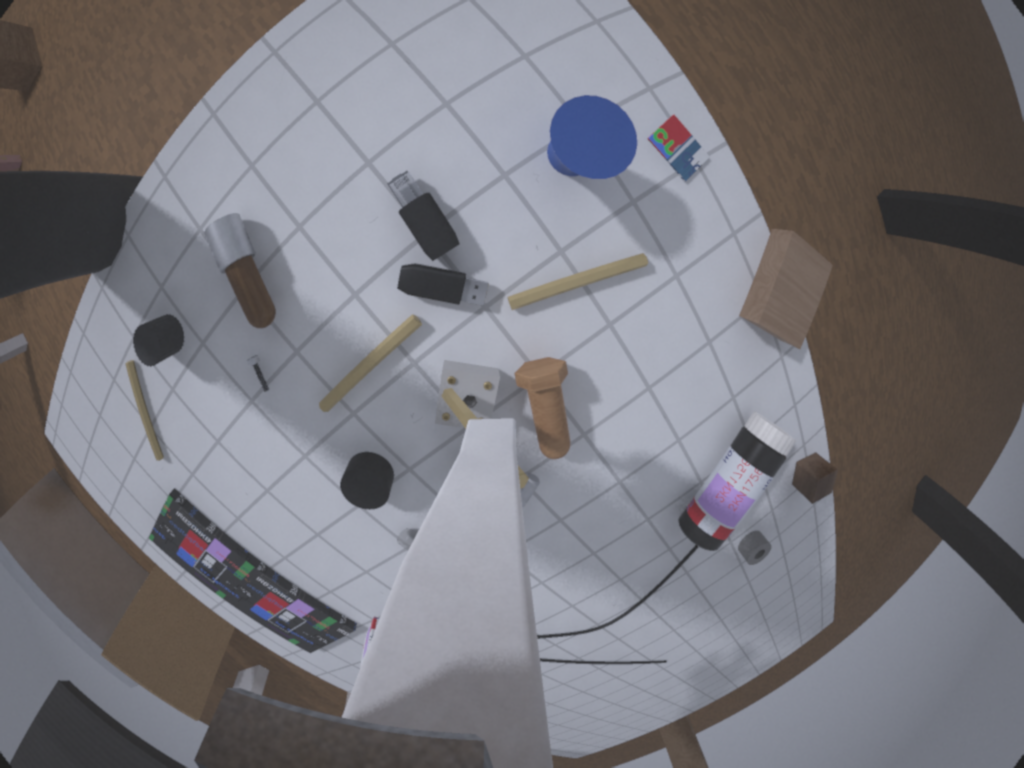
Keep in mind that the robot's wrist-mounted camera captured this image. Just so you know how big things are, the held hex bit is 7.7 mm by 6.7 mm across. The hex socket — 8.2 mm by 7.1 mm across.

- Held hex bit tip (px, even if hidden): (448, 394)
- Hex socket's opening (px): (469, 401)
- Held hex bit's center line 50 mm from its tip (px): (487, 443)
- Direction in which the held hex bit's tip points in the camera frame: [-0.44, -0.36, 0.82]
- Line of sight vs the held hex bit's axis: 29 degrees
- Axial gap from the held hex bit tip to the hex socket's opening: 8.1 mm
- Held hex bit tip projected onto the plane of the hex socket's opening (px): (449, 388)
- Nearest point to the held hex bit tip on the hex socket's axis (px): (469, 408)

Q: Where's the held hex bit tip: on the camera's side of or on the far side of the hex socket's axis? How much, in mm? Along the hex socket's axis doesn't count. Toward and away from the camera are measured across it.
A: Camera's side, 7.0 mm

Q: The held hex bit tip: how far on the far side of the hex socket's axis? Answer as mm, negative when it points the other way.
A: -7.0

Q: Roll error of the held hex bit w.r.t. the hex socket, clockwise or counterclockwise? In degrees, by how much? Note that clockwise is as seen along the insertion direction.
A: Counterclockwise, 13 degrees

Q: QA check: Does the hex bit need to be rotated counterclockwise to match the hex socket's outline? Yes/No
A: No

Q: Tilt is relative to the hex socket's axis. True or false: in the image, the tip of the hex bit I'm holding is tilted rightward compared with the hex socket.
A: False

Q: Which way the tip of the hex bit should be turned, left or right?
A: It should be turned to the right.
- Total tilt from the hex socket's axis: 20 degrees
